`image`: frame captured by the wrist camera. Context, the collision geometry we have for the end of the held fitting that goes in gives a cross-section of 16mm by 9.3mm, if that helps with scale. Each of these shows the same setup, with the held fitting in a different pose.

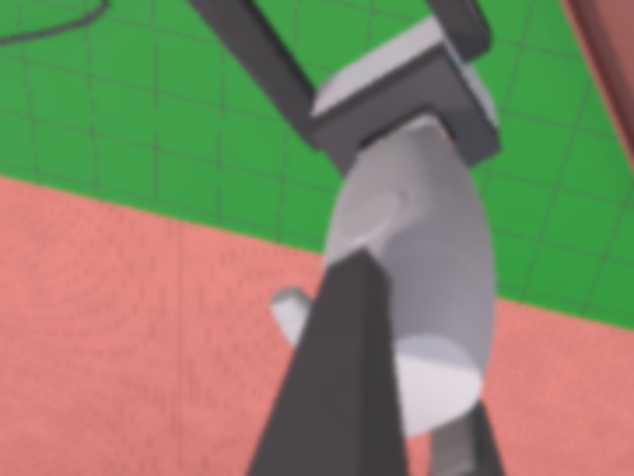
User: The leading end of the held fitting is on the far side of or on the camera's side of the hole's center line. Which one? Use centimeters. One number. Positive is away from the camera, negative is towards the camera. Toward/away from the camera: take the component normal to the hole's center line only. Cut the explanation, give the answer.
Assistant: 0.0

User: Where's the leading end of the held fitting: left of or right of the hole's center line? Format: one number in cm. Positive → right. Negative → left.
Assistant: 0.0

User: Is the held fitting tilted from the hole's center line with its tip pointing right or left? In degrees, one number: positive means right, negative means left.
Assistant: 0

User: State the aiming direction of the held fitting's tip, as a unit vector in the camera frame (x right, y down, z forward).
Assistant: [0.00, -0.57, 0.82]

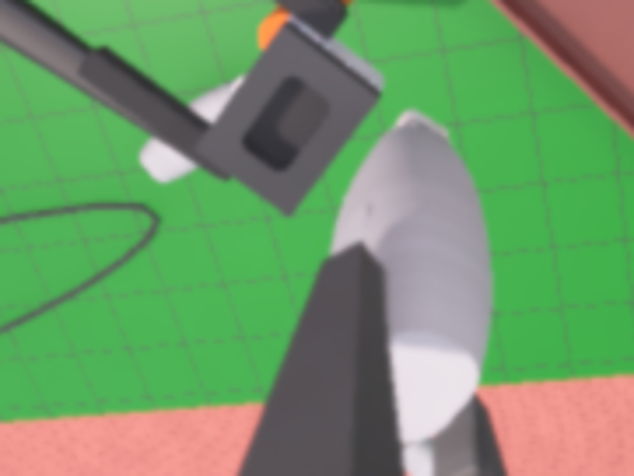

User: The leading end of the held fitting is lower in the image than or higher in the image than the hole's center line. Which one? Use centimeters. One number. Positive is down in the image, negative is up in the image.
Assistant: 0.5

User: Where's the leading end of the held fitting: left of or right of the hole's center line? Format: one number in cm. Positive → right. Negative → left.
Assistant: 2.2

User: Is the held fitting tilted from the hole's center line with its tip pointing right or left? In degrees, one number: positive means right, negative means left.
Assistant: -1

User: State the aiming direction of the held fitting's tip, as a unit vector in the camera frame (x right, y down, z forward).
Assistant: [0.00, -0.57, 0.82]

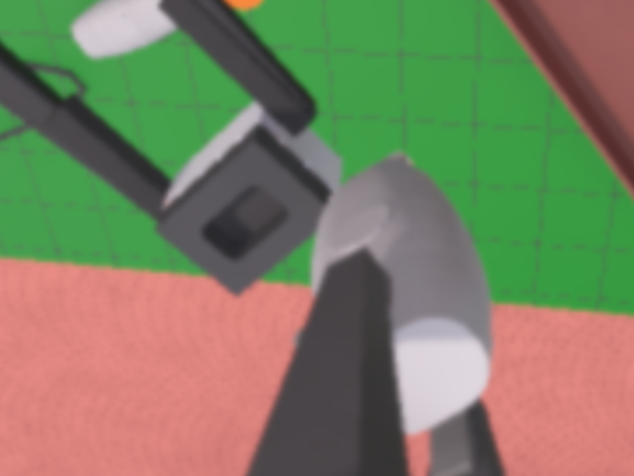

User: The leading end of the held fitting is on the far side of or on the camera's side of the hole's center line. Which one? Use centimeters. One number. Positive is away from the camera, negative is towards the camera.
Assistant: -1.3

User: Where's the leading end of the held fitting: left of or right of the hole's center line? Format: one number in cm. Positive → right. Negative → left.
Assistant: 2.3

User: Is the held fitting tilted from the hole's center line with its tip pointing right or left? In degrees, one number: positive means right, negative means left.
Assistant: -4

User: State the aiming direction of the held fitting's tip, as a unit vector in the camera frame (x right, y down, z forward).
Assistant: [-0.10, -0.45, 0.89]

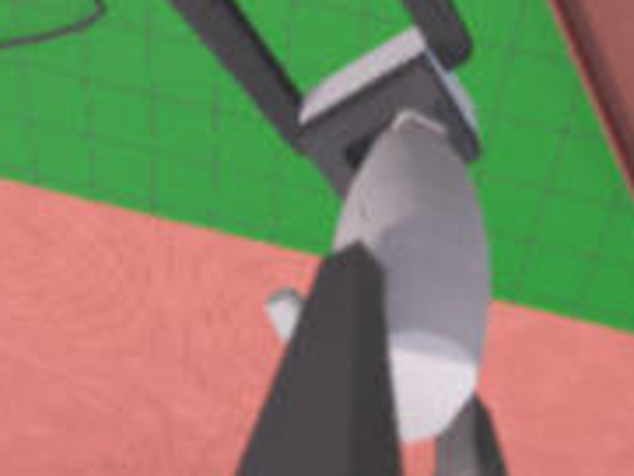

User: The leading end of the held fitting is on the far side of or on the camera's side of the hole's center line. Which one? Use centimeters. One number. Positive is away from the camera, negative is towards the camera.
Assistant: -0.3

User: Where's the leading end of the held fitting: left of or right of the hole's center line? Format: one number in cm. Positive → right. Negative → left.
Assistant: 0.3

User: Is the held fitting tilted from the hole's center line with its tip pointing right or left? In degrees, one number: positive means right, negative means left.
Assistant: 0

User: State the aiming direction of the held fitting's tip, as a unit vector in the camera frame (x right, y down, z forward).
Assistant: [0.00, -0.57, 0.82]

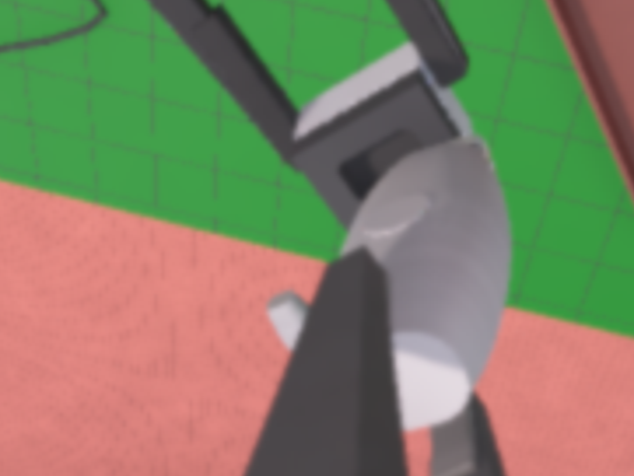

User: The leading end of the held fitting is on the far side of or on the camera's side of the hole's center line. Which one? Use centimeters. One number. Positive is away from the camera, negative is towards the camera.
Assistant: -0.3

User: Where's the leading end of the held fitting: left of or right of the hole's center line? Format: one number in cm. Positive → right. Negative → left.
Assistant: 1.2

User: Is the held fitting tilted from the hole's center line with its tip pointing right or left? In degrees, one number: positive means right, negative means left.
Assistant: 8

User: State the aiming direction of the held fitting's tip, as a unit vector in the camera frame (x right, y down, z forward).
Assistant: [0.14, -0.53, 0.84]

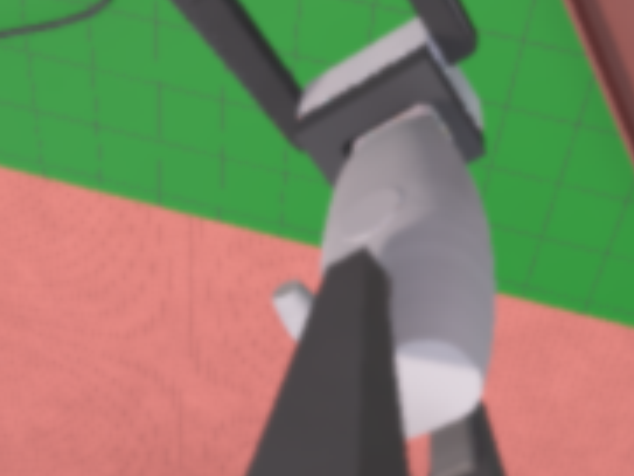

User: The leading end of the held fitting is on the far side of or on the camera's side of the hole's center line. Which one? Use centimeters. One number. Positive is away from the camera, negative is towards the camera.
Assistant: -0.2

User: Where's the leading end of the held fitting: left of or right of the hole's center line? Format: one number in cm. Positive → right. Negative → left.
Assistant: 0.2

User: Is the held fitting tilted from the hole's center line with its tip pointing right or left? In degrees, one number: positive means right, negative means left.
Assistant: -2

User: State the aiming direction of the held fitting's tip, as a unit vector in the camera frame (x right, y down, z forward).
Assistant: [-0.02, -0.61, 0.80]

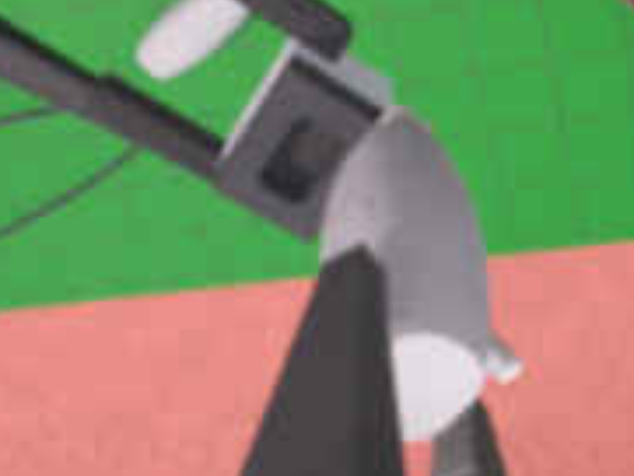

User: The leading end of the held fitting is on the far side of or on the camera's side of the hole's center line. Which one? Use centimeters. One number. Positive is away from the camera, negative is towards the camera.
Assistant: -0.5

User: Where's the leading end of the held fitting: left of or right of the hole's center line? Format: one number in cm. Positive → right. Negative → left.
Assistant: 1.6

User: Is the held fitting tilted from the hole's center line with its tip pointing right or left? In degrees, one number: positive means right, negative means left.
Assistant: -3

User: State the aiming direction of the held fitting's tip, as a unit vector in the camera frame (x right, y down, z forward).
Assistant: [-0.06, -0.59, 0.81]

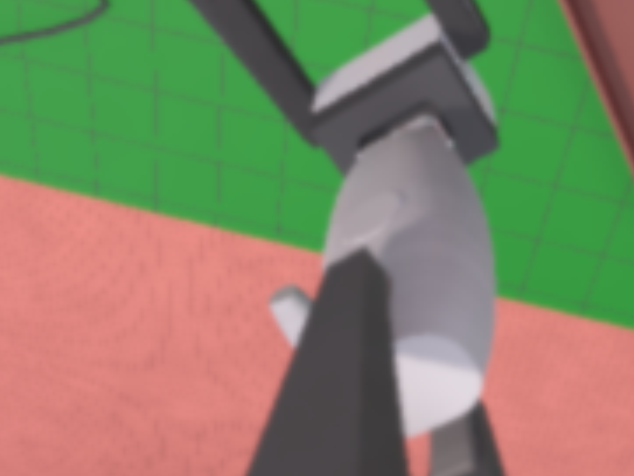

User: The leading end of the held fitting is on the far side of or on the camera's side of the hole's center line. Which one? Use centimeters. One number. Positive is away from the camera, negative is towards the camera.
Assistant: 0.0

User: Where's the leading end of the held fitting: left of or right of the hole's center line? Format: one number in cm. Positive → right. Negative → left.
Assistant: 0.0

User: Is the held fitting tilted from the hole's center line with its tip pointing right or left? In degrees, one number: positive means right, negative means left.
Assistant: 0

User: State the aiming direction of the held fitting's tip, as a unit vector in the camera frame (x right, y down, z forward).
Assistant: [0.00, -0.57, 0.82]
